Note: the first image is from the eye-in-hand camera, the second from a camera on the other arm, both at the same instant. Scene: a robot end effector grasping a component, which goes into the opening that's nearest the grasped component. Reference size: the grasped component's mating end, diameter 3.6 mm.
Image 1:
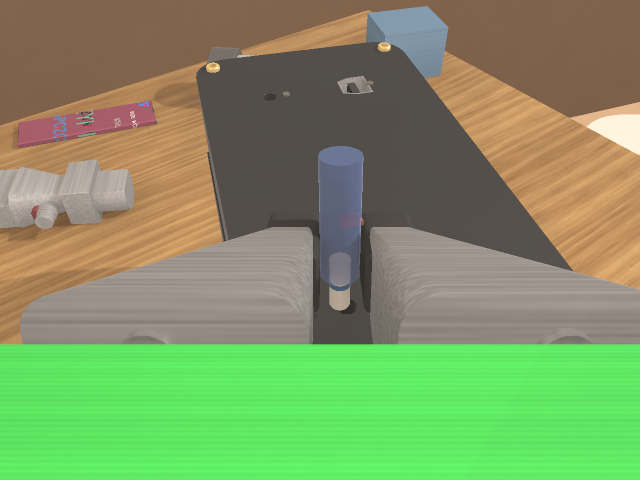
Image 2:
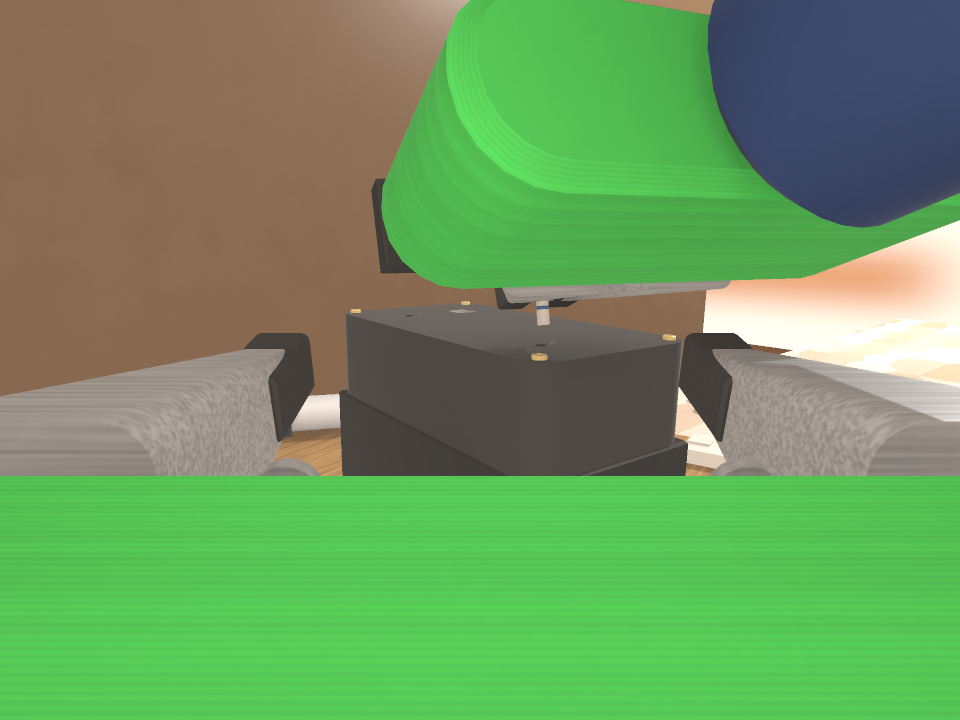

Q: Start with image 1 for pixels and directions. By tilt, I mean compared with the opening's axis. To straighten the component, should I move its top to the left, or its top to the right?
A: Top to the right
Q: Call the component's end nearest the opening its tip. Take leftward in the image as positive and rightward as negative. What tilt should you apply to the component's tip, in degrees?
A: 2°
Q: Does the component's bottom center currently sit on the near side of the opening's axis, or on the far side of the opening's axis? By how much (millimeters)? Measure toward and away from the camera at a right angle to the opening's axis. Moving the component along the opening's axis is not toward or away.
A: Near side, 4.9 mm
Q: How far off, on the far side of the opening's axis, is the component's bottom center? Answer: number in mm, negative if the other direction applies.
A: -4.9
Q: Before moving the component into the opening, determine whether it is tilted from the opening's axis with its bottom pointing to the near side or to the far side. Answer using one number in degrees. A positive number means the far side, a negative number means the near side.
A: -11
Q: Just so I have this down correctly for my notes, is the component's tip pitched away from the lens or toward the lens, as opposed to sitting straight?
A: Toward
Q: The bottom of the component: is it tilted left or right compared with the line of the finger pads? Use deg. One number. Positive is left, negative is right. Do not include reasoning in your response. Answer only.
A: -1
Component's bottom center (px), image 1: (339, 304)
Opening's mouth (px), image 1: (346, 306)
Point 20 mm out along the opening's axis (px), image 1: (350, 230)
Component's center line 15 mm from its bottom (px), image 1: (340, 232)
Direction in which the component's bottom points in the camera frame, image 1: [0.01, 0.83, 0.56]
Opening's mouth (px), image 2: (540, 345)
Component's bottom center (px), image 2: (543, 325)
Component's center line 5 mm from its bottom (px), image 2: (542, 307)
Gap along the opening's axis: 6.8 mm
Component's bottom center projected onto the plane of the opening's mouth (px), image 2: (542, 348)
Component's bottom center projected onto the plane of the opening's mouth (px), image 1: (338, 327)
